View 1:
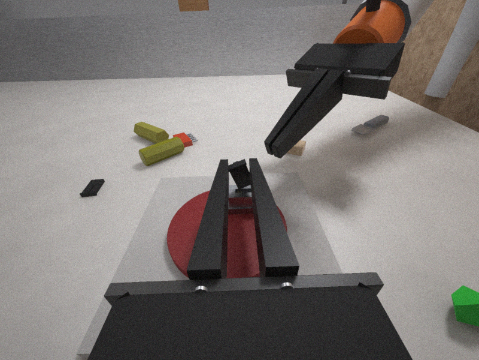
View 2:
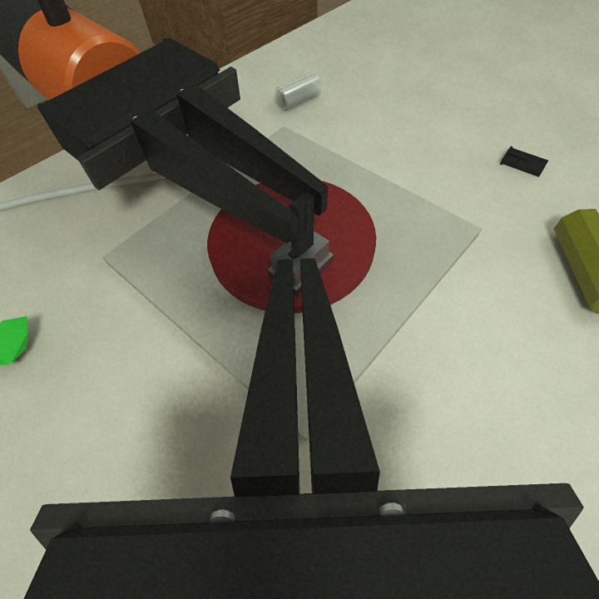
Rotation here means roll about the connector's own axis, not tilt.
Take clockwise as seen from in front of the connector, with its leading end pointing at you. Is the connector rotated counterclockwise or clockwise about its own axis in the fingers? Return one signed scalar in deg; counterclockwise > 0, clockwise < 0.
-12

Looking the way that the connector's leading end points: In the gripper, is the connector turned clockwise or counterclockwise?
Counterclockwise

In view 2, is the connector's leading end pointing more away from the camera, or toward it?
Away

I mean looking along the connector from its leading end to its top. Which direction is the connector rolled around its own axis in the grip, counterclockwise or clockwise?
Clockwise

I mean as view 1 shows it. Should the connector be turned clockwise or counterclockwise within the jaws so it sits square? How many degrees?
Clockwise, 12 deg
